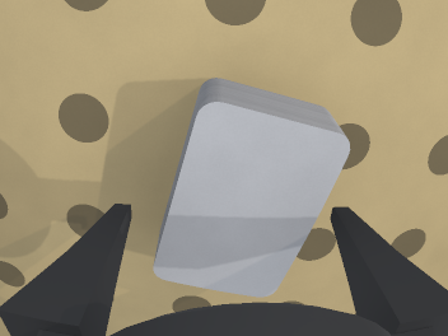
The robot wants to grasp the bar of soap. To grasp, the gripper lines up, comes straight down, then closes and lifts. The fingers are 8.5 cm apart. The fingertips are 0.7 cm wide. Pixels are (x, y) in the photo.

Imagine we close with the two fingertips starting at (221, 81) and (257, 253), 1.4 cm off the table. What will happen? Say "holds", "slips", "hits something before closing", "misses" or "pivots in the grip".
hits something before closing
